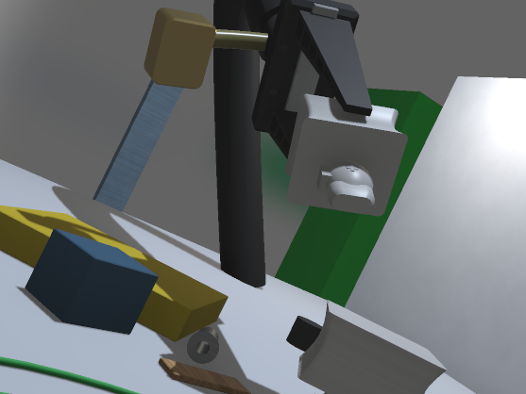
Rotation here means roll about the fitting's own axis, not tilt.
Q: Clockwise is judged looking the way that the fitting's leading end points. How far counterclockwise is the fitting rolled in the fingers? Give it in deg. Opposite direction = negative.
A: -4
